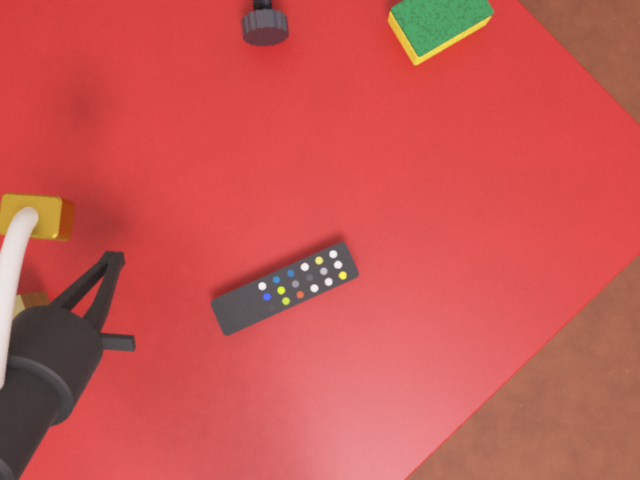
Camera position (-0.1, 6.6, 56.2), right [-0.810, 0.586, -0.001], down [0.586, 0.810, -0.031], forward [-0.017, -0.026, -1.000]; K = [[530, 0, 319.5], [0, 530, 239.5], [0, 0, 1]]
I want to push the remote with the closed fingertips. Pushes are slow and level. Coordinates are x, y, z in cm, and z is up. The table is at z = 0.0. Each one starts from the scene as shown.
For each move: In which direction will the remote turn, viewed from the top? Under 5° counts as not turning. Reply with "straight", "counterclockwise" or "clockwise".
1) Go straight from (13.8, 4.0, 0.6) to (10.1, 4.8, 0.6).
straight
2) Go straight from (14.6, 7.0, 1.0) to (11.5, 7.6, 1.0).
straight
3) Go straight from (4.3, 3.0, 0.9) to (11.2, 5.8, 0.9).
counterclockwise
